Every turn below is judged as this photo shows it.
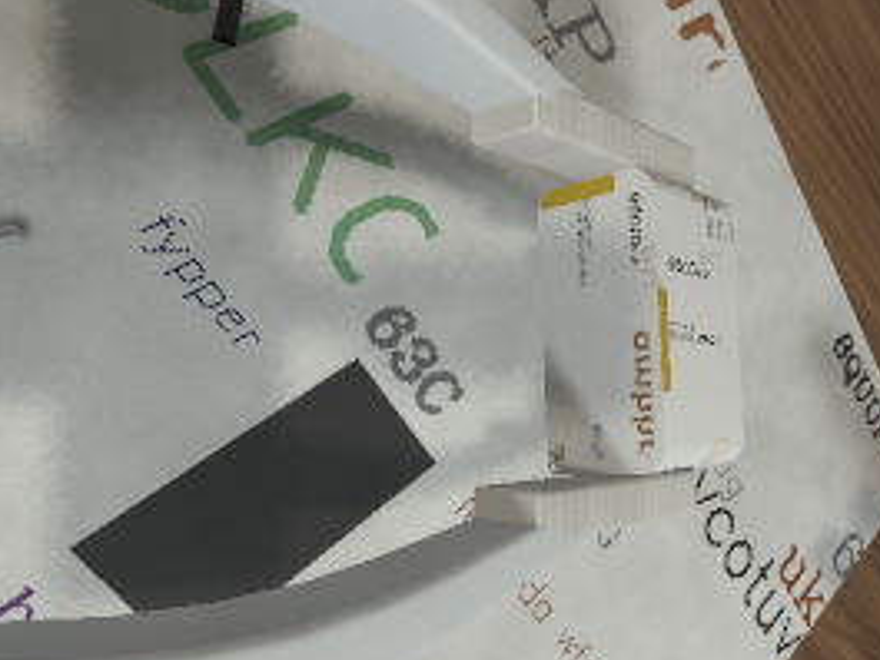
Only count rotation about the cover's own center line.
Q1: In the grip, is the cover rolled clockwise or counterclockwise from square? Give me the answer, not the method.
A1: Counterclockwise
